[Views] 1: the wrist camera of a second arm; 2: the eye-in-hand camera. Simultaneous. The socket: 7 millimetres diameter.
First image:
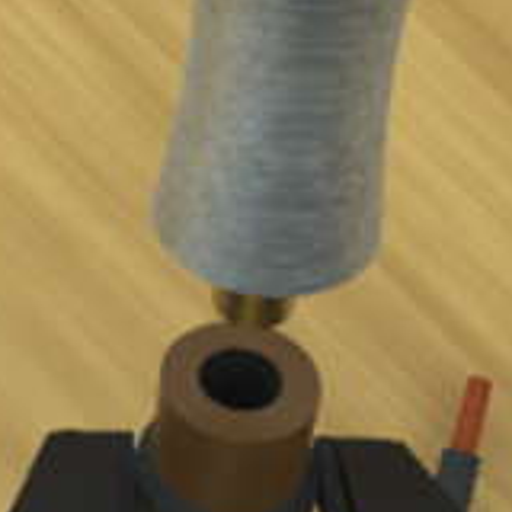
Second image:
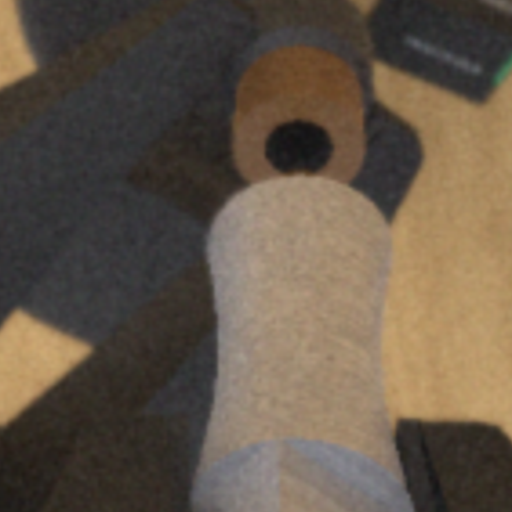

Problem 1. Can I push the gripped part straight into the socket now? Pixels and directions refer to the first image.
Yes. It's lined up and straight, so slide it straight in.
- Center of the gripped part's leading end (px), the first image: [252, 300]
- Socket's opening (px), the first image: [240, 378]
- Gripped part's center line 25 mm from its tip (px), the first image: [293, 37]
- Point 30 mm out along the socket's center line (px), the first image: [286, 88]
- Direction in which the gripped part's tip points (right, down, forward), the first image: [0.01, 0.74, 0.67]
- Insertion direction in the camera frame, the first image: [0.01, 0.74, 0.67]
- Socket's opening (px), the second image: [298, 148]
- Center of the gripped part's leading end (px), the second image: [299, 197]
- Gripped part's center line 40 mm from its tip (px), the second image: [299, 485]
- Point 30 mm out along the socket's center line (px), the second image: [299, 330]
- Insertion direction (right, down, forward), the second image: [0.15, -0.55, 0.82]
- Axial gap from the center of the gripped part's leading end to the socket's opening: 9.2 mm
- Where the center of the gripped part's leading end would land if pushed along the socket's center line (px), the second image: [299, 148]
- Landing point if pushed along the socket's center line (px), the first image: [240, 378]

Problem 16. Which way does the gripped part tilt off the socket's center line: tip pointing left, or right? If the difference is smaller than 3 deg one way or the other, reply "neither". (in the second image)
neither
